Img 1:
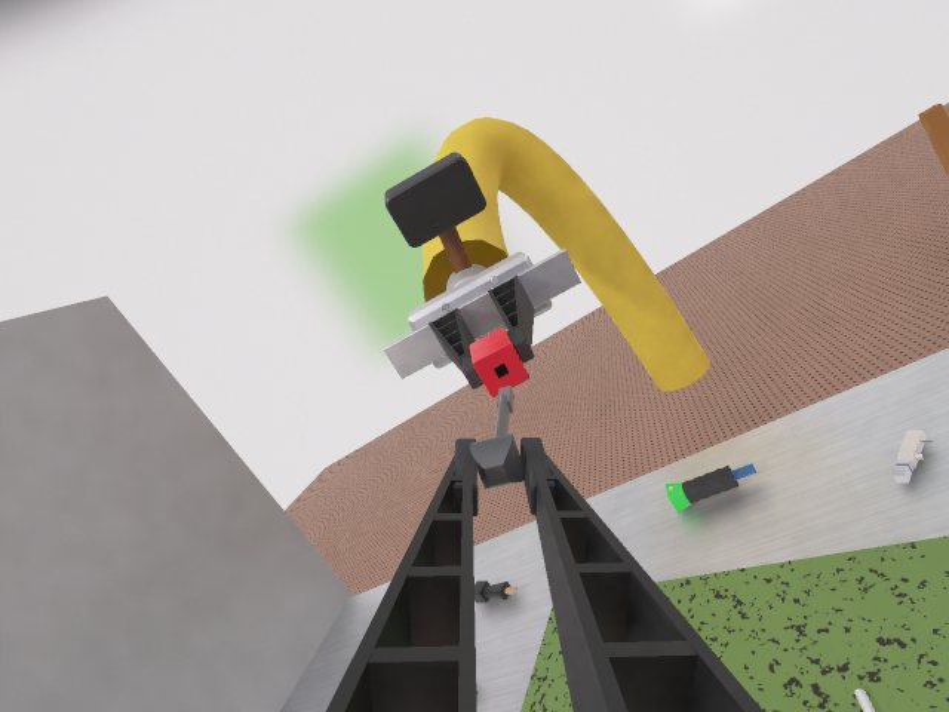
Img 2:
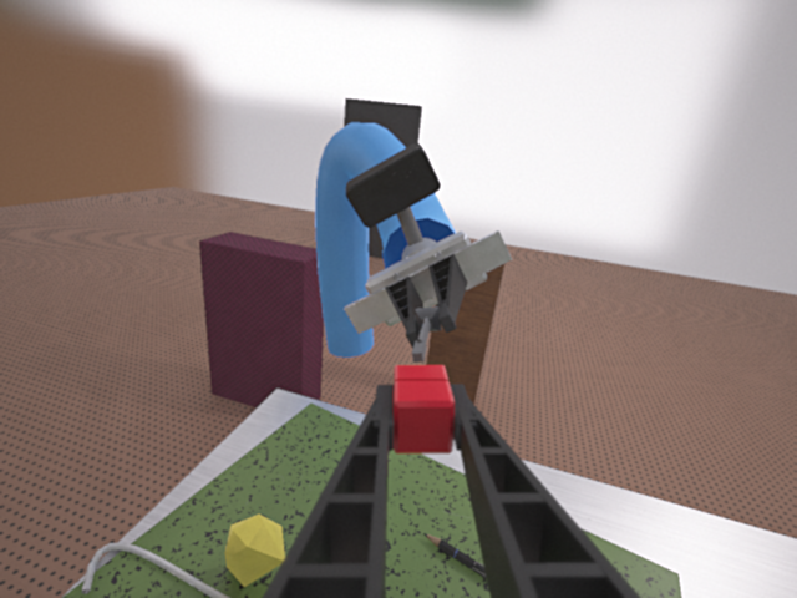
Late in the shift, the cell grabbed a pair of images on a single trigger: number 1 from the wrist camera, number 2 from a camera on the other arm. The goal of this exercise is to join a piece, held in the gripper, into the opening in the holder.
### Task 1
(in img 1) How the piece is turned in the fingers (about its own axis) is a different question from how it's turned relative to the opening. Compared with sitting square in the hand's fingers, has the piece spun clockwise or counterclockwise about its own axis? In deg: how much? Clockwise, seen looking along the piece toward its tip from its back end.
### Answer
18° counterclockwise

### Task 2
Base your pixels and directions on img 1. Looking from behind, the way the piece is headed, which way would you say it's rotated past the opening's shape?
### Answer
Clockwise.

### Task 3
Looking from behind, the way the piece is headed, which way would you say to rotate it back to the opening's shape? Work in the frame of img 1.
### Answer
Counterclockwise.

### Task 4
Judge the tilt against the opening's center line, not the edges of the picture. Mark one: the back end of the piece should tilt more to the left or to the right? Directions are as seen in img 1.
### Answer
right

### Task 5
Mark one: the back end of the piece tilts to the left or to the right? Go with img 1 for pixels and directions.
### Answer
left

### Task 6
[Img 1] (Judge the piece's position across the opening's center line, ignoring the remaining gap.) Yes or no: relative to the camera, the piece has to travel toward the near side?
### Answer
No
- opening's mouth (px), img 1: [501, 370]
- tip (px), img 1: [506, 392]
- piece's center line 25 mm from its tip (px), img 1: [502, 425]
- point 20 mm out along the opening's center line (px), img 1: [508, 388]
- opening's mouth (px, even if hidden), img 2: [419, 387]
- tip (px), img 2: [417, 357]
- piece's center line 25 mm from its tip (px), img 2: [424, 334]
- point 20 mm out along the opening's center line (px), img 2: [416, 364]
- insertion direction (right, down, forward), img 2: [0.00, 0.26, -0.97]
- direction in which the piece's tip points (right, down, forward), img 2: [-0.17, 0.30, -0.94]
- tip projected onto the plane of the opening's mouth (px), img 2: [421, 384]
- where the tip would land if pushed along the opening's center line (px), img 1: [498, 369]
